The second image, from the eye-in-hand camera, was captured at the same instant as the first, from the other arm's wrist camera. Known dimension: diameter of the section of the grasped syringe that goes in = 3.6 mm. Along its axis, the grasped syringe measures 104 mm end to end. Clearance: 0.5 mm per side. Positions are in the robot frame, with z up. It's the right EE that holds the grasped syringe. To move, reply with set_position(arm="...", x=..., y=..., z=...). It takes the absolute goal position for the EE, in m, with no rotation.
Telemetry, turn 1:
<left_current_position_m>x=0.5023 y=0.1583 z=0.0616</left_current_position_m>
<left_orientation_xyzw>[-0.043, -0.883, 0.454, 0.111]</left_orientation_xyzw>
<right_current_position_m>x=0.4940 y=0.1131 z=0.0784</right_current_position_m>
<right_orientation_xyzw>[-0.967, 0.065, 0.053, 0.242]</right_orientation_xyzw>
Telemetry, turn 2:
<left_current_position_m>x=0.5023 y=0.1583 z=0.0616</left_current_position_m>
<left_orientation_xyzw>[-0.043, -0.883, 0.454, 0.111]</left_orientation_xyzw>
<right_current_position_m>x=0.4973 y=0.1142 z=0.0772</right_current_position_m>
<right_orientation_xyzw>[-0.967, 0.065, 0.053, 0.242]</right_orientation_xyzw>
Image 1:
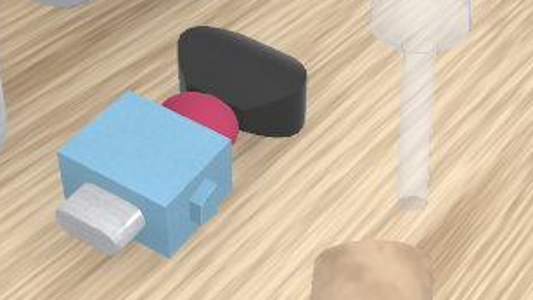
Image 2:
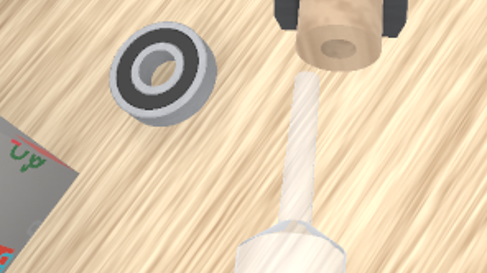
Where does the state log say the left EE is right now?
x=0.5023 y=0.1583 z=0.0616
